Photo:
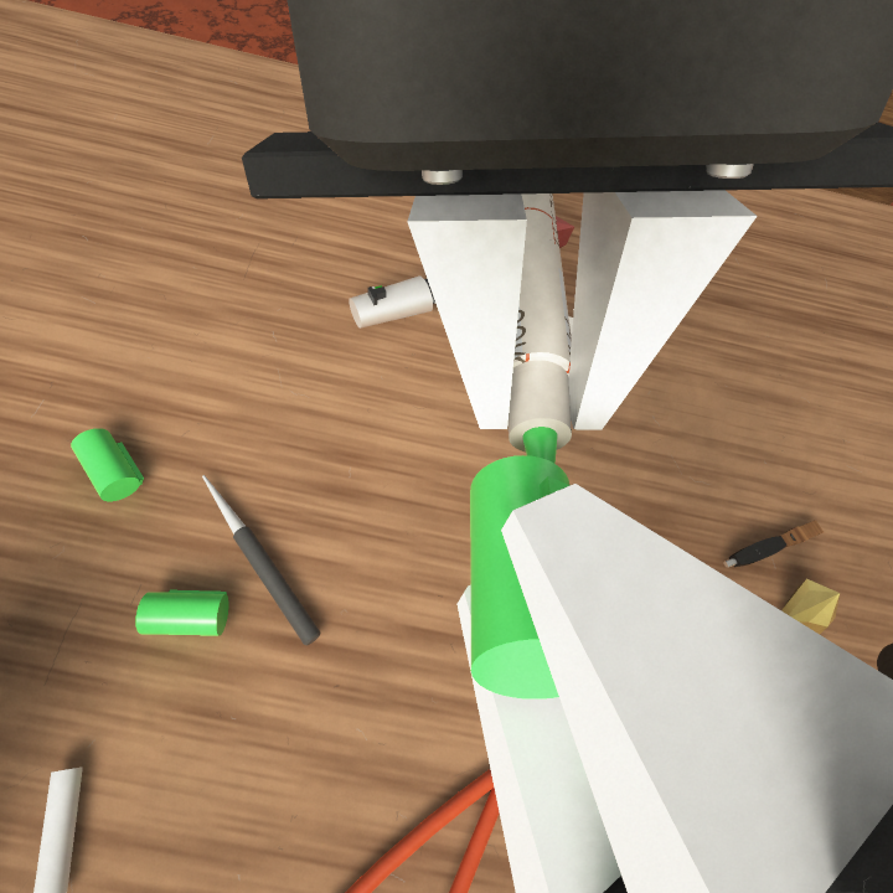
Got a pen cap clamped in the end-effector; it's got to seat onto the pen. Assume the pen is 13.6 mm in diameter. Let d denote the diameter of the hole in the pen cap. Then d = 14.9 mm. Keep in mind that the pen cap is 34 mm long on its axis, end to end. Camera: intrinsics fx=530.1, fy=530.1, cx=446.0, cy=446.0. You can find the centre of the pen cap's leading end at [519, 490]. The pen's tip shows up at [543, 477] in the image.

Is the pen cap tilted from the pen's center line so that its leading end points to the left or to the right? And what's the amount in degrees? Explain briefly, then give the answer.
Leading end at [519, 490]
30 mm back along its center line: [534, 642]
If it were straight, that would be at [527, 659]
The difference has a component of 8.8 px to the right
At about 6.71 px/mm, that's 8.8 / 6.71 = 1.3 mm
Its back end leans asin(1.3 / 30) = 2° that way, so its leading end points to the left
=> 2° left

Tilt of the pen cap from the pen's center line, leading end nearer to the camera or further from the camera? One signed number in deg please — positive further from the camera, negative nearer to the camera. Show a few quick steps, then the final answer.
If it were straight, the pen cap would be seen about 61° from end-on
It's seen about 47° from end-on
Its back end leans 61 - 47 = 14° nearer to the camera, so its leading end points further from the camera
=> 14

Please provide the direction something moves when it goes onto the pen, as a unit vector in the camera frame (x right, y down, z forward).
[0.04, -0.83, 0.55]

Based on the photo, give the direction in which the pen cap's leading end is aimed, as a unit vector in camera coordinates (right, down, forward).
[0.03, -0.68, 0.74]

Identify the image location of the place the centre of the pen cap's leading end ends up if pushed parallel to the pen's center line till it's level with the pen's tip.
[519, 479]
